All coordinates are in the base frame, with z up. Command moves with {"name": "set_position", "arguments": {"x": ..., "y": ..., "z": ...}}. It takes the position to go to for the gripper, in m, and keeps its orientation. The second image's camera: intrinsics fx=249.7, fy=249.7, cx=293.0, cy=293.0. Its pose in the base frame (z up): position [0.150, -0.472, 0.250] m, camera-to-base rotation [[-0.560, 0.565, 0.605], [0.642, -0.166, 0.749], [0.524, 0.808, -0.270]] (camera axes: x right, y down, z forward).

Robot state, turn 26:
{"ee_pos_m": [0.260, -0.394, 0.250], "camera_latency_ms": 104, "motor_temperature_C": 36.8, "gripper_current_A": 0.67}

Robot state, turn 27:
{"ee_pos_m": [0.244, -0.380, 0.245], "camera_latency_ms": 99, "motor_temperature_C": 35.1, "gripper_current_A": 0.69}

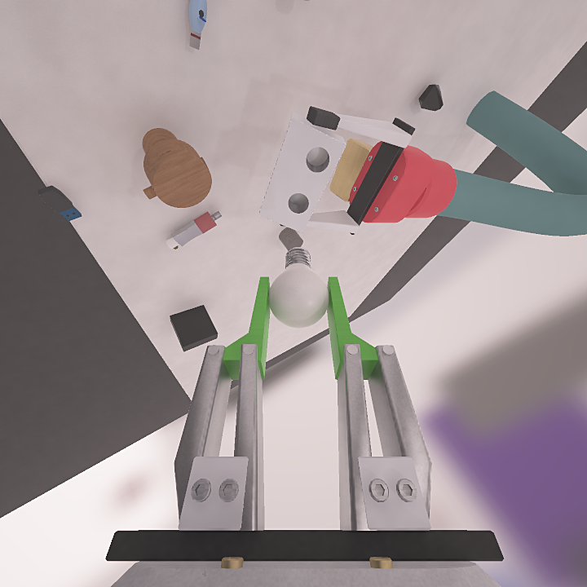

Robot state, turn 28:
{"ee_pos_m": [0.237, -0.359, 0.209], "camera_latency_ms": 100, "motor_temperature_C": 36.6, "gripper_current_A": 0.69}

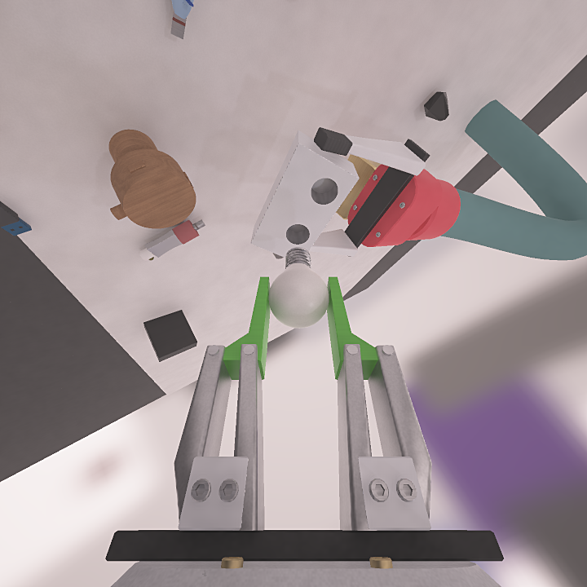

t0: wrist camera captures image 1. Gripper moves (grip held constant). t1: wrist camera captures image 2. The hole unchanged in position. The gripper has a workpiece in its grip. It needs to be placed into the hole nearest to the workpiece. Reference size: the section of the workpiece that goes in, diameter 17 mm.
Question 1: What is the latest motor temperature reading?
36.6 C
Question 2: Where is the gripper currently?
[0.237, -0.359, 0.209]
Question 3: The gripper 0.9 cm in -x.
{"name": "set_position", "arguments": {"x": 0.228, "y": -0.359, "z": 0.209}}
